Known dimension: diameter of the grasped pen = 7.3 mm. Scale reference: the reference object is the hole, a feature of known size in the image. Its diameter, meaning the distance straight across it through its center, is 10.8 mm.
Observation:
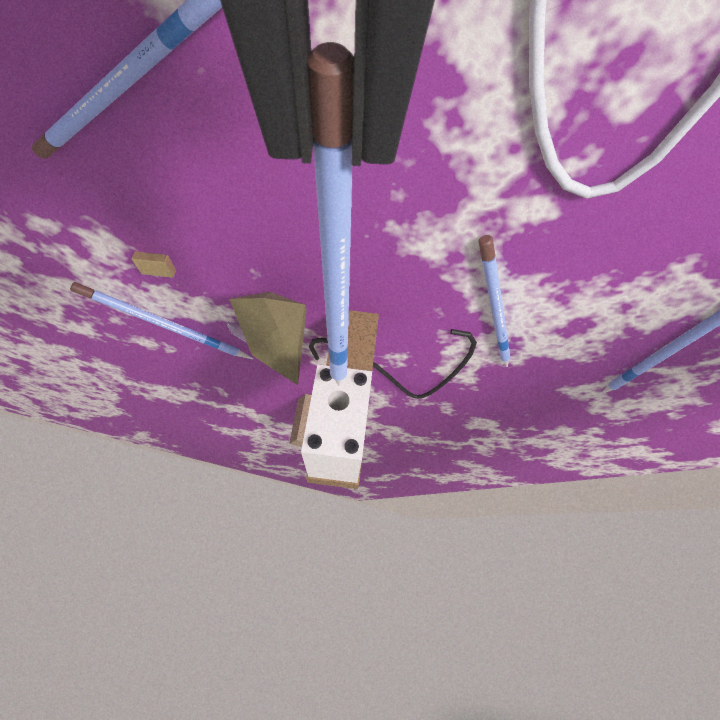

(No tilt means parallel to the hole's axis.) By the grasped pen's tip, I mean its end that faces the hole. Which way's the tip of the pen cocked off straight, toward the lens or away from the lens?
Away

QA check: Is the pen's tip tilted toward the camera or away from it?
The tip is tilted 3.8° away from the camera.

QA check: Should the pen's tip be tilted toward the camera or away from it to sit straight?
The tip should be tilted 3.8° toward the camera.

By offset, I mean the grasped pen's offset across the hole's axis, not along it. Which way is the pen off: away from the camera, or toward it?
away

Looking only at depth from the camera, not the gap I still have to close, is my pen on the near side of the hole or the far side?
It's on the far side.

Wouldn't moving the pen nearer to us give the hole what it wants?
Yes
